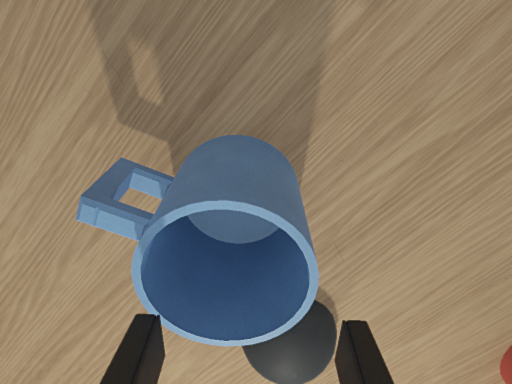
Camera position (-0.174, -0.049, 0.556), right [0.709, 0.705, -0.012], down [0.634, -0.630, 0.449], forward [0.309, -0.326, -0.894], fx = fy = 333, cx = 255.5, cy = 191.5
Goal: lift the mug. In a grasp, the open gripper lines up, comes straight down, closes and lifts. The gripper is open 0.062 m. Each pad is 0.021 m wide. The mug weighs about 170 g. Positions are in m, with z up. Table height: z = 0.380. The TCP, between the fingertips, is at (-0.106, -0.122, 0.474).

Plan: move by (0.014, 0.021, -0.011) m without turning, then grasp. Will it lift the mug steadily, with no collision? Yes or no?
No

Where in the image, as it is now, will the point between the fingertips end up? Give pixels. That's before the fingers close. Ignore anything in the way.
(316, 305)

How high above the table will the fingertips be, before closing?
0.084 m
